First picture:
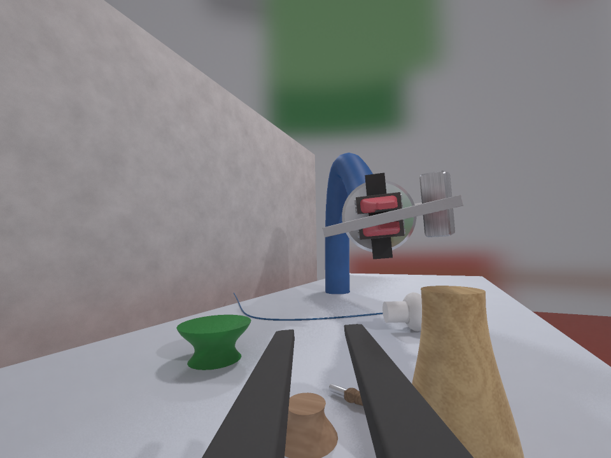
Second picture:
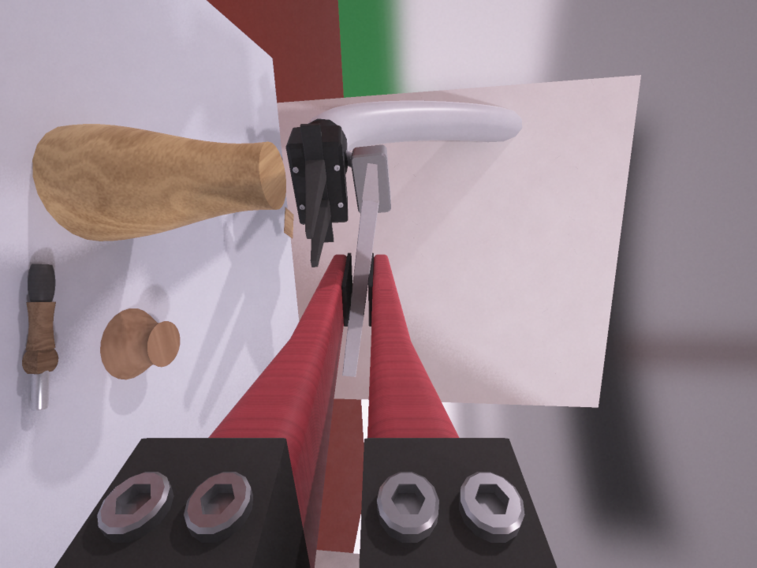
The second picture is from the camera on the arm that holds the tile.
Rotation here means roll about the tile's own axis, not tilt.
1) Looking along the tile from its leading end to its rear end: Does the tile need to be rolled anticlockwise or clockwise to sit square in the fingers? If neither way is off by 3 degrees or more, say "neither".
Clockwise
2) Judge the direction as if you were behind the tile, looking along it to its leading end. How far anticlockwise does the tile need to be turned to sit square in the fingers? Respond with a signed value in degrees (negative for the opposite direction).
8
